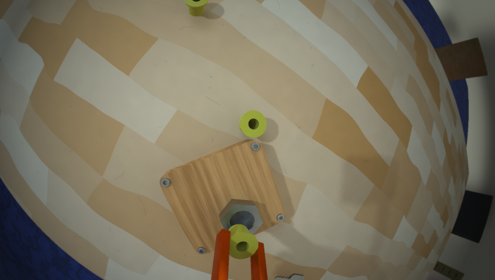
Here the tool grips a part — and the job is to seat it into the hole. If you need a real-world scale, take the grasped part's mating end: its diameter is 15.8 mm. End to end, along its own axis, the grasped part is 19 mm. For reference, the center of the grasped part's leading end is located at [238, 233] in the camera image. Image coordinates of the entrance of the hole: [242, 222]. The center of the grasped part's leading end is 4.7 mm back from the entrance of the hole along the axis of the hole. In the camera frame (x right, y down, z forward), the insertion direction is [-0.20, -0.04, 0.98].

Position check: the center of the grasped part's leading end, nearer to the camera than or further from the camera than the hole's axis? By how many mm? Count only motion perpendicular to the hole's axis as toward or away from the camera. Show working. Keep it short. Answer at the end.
Leading end at [238, 233], hole at [242, 222]
Gap along the axis ≈ 4.7 mm
Pushed straight in, it lands at [236, 230]
Its miss has a component of 5.5 px further from the camera
Scale that way ≈ 1.09 px/mm
Offset = 5.5 / 1.09 = 5.0 mm
Answer: further, 5.0 mm
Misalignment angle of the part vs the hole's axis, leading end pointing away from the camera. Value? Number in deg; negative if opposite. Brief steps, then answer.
If it were straight, the part would be seen about 32° from end-on
It's seen about 30° from end-on
Its rear end leans 32 - 30 = 2° nearer to the camera, so its leading end points further from the camera
Answer: 2
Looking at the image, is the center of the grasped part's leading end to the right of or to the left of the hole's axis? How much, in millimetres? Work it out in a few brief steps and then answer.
Leading end at [238, 233], hole at [242, 222]
Gap along the axis ≈ 4.7 mm
Pushed straight in, it lands at [236, 230]
Its miss has a component of 7.9 px to the left
Scale that way ≈ 1.3 px/mm
Offset = 7.9 / 1.3 = 6.1 mm
Answer: left, 6.1 mm
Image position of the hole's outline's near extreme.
[238, 212]
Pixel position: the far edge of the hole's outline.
[245, 231]
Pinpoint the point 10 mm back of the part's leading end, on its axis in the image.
[240, 239]
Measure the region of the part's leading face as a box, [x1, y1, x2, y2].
[227, 224, 248, 241]
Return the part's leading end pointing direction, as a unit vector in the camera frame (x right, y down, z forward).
[-0.17, -0.01, 0.99]
